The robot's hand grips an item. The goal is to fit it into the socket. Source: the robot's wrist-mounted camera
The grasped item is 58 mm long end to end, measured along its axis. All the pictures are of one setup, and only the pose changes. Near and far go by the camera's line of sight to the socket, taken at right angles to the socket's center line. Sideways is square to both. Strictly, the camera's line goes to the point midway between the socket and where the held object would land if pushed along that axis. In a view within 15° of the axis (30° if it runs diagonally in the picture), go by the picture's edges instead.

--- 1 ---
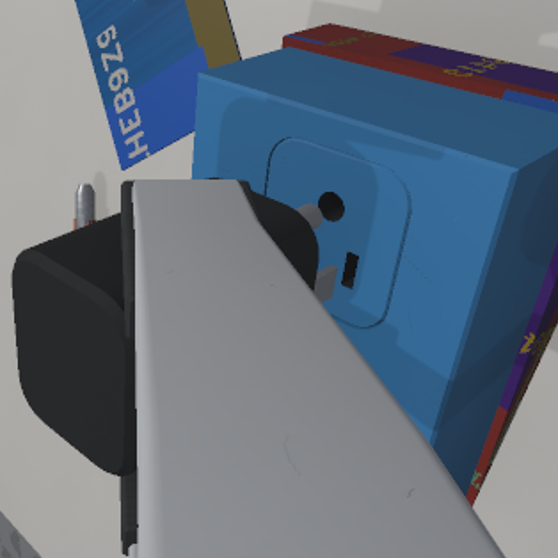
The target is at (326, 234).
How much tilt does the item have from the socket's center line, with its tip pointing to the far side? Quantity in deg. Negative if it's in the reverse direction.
0
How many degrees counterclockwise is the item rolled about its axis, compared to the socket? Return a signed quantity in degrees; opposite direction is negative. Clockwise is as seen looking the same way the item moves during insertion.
0
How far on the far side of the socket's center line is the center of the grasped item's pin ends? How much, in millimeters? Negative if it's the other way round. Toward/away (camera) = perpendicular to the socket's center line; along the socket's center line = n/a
0.0
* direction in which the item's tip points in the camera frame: [0.75, -0.36, 0.55]

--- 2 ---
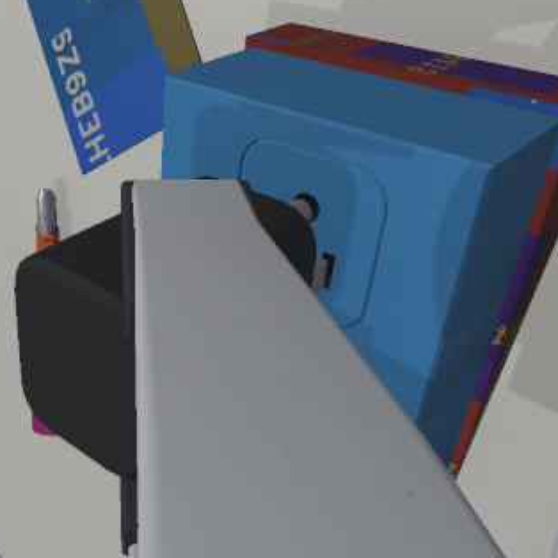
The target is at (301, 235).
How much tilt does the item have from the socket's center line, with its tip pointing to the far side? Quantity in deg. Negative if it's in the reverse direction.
0
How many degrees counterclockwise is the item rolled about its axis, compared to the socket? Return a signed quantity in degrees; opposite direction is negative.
0
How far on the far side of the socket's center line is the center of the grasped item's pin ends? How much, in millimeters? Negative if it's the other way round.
0.0
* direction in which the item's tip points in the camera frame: [0.70, -0.40, 0.59]

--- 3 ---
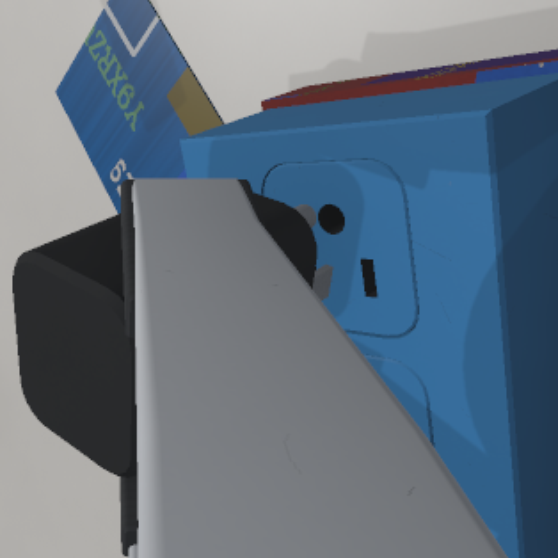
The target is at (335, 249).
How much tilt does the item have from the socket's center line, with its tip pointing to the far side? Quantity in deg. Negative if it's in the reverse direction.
+2
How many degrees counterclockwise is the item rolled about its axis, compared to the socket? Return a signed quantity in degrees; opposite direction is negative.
-18
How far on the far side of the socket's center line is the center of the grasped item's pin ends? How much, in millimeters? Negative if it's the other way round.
+4.2
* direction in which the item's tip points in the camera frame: [0.73, -0.37, 0.58]

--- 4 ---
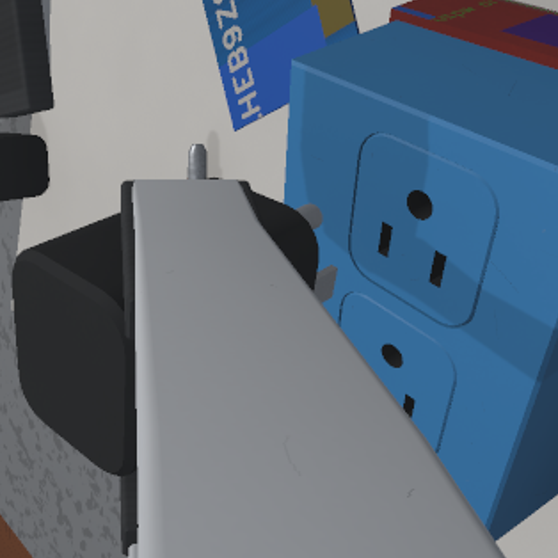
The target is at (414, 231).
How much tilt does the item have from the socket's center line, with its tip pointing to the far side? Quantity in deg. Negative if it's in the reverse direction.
+12
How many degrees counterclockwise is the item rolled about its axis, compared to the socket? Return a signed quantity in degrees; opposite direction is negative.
+2
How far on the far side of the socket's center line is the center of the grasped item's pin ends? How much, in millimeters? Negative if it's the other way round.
+6.0
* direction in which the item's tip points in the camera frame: [0.75, -0.36, 0.55]

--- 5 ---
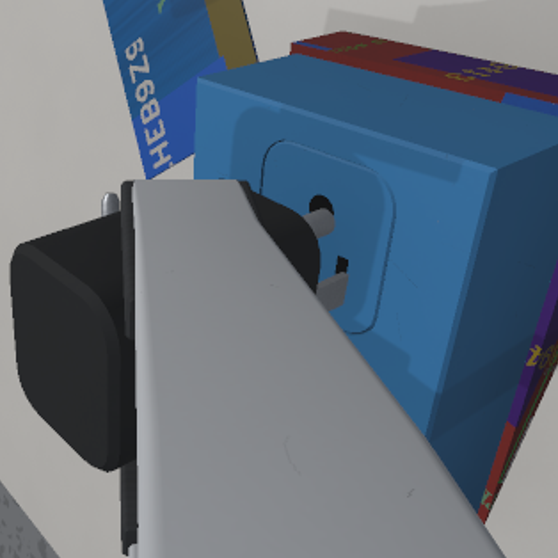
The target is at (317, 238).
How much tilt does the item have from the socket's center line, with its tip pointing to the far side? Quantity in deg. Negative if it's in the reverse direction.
0
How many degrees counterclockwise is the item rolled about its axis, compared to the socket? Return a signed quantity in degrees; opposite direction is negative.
-2
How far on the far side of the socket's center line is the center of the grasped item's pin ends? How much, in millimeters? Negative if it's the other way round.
-2.6
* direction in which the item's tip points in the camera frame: [0.81, -0.33, 0.49]

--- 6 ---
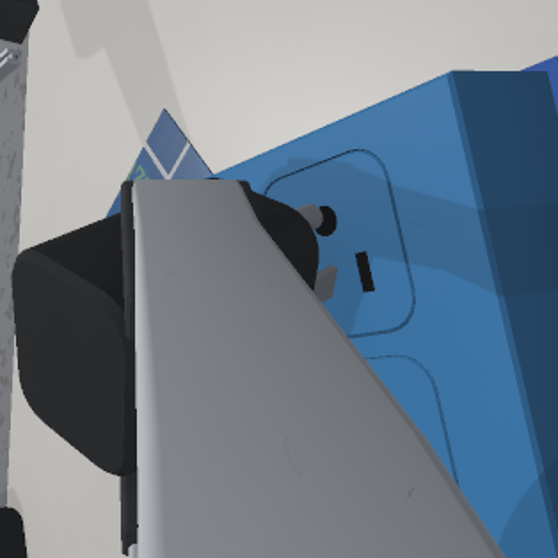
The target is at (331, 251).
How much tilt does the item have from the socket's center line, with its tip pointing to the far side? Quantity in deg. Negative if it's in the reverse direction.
+1
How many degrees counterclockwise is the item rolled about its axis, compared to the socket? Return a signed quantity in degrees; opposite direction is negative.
-35
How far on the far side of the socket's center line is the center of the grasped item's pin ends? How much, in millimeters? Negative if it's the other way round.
+1.7
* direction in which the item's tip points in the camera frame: [0.75, -0.36, 0.55]

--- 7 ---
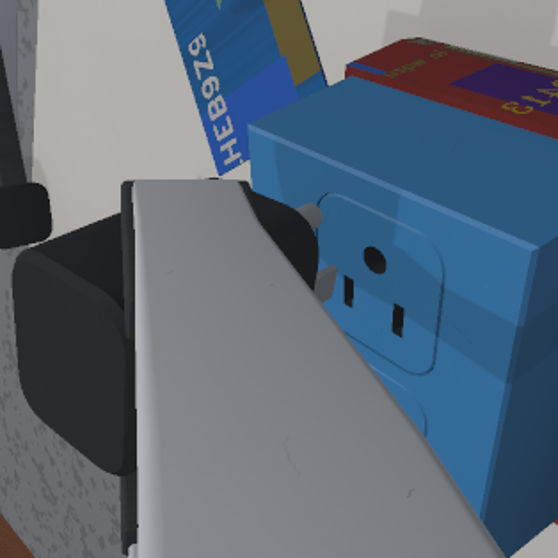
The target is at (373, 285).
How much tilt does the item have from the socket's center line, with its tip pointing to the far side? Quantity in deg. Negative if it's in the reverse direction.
+14
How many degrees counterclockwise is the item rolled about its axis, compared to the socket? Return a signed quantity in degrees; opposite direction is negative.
-2
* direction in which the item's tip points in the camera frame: [0.75, -0.36, 0.55]

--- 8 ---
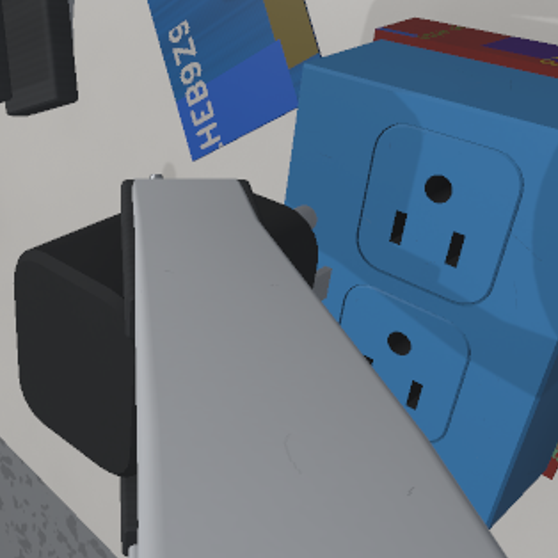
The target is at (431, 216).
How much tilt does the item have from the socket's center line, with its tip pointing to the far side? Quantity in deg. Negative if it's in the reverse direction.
+2
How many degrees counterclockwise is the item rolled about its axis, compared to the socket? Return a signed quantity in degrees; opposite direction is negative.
0
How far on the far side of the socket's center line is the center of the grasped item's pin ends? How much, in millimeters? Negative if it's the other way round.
+6.7
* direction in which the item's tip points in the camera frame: [0.73, -0.36, 0.58]
